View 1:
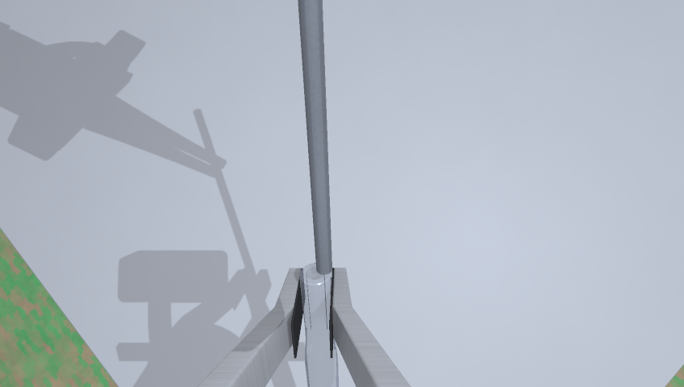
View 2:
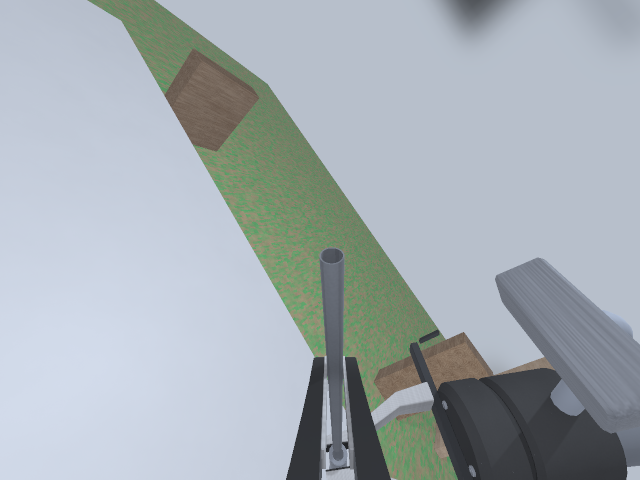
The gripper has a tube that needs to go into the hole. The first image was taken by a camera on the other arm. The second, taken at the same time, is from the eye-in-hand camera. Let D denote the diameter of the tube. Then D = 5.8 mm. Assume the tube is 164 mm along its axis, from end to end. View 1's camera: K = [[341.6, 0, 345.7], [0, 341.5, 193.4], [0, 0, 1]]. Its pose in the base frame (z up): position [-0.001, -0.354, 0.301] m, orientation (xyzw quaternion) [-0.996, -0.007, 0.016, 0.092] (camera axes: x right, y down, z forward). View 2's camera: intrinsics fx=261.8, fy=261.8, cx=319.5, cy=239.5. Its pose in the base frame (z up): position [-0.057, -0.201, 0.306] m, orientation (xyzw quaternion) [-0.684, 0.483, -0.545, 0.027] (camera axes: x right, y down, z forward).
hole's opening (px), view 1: (315, 272)
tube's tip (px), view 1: (324, 269)
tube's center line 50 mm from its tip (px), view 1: (317, 139)
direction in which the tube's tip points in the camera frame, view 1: [0.01, 0.86, 0.51]
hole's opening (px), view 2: (338, 453)
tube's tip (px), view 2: (337, 446)
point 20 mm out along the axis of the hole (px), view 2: (337, 445)
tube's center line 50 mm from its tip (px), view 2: (336, 419)
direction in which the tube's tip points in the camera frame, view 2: [0.05, 0.77, 0.64]
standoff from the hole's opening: 1.9 mm
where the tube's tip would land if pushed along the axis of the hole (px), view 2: (337, 447)
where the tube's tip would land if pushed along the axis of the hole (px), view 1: (324, 272)
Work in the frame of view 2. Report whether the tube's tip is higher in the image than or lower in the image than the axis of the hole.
higher
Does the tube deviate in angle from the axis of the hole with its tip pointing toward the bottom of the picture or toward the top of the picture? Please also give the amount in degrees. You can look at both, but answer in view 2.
0 degrees
